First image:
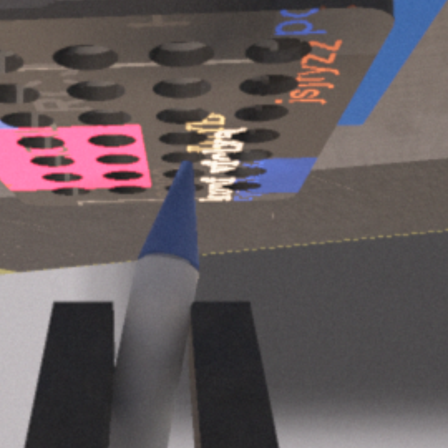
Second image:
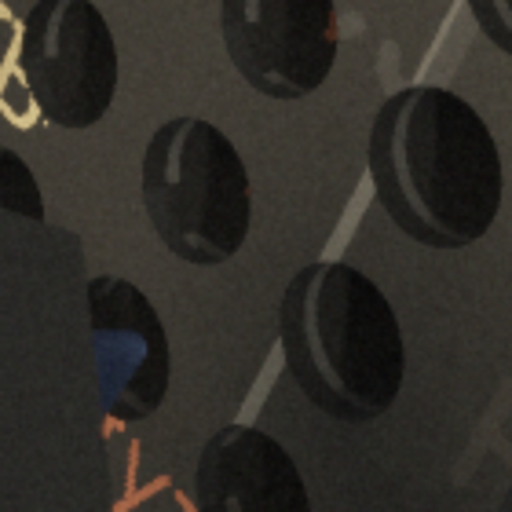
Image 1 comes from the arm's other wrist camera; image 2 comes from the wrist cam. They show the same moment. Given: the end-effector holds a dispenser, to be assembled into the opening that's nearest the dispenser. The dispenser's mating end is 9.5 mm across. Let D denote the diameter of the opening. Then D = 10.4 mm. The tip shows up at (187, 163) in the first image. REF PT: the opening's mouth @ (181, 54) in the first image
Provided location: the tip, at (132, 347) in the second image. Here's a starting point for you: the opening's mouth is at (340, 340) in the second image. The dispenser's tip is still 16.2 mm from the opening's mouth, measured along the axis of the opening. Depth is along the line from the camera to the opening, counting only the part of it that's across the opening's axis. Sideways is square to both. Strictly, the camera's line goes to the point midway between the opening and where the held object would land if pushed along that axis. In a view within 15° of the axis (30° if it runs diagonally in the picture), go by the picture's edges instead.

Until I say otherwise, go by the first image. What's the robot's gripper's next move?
Swing the dispenser's rear end 11 degrees to the right and 14 degrees further from the camera, pivoting on its tip. Move the dispenser 0.6 mm to the left and 4.3 mm nearer to the camera. Then push it straight in.
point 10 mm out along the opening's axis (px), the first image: (182, 117)
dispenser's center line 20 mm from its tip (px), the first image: (165, 279)
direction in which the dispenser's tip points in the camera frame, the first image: [0.18, -0.93, 0.33]
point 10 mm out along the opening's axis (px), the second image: (244, 370)
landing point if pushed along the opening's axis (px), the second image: (292, 301)
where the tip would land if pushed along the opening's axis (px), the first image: (185, 65)
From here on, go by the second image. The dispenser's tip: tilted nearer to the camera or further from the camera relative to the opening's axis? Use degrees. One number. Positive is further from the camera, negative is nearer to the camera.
17
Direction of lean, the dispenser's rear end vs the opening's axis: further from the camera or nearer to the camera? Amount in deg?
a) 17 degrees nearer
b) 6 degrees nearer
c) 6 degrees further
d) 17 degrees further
a
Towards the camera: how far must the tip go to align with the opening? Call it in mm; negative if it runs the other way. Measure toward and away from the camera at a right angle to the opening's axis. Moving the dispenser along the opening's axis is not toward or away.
3.0
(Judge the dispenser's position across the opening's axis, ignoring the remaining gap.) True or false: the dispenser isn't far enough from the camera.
False
